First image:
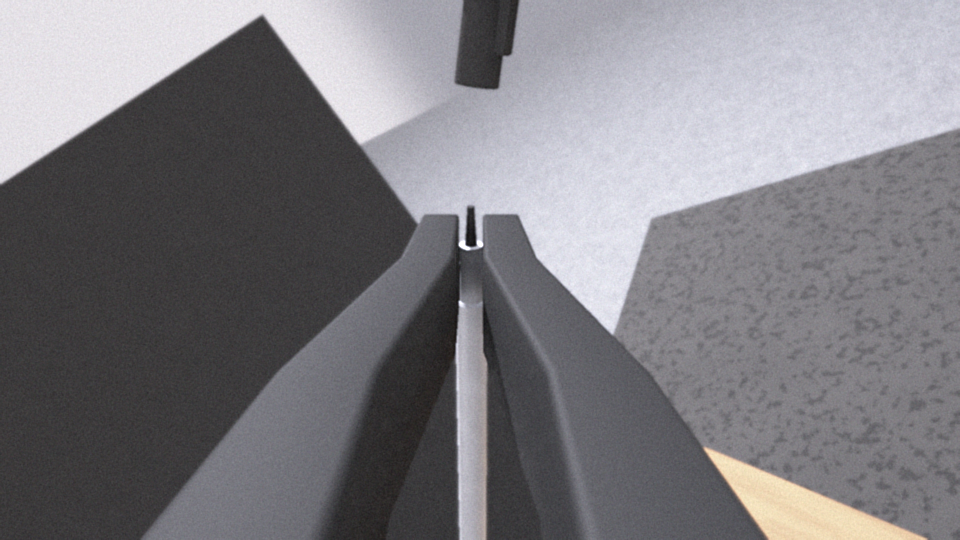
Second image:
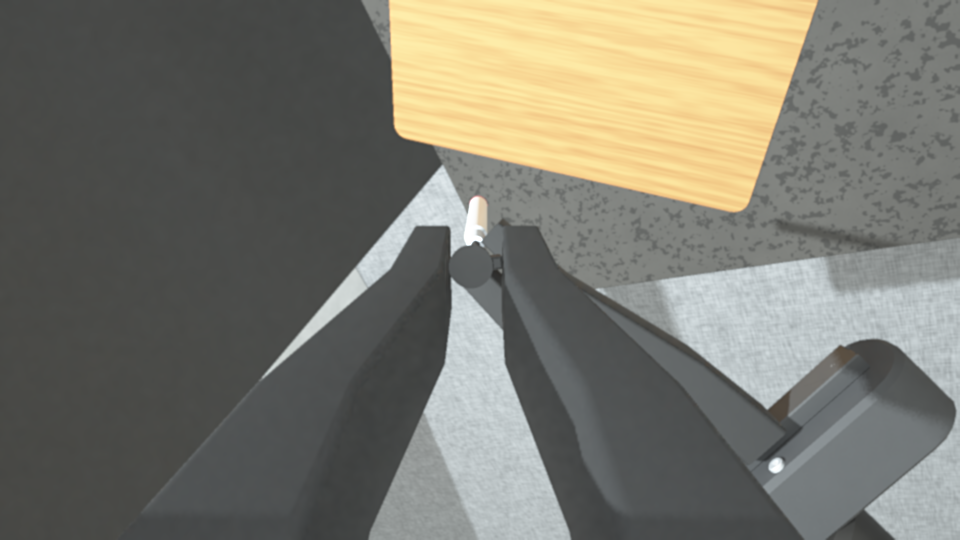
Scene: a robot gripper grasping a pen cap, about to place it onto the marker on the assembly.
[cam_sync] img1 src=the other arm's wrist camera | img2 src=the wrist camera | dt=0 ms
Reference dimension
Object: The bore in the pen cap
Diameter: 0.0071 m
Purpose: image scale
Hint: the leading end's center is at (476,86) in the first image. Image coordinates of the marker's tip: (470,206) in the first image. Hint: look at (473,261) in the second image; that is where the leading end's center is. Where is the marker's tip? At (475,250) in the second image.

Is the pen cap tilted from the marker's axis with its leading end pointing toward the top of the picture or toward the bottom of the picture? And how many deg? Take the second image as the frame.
down, 10 degrees
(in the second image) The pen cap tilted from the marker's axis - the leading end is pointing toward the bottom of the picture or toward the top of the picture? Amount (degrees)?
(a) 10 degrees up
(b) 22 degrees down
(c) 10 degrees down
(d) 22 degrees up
c
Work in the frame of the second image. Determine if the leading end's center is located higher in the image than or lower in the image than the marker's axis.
higher
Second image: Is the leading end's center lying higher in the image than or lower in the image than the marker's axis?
higher
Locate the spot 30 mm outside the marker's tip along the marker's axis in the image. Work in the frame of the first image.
(469,71)
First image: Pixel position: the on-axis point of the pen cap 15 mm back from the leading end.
(485,11)
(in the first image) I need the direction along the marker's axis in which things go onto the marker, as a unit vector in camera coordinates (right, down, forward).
[0.00, 0.89, 0.45]
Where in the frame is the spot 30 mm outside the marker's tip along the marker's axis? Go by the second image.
(473,271)
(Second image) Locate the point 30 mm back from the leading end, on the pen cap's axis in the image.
(471,265)
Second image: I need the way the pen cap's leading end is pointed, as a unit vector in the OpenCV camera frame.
[0.01, -0.04, 1.00]
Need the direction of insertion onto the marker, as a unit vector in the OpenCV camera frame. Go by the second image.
[0.01, -0.22, 0.98]
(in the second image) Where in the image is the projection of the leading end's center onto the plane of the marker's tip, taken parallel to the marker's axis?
(474,244)
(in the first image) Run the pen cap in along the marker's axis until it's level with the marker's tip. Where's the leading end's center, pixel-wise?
(476,204)
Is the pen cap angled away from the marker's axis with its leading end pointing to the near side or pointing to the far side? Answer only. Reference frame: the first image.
near side
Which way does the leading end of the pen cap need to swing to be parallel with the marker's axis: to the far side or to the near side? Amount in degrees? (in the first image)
far side, 7 degrees
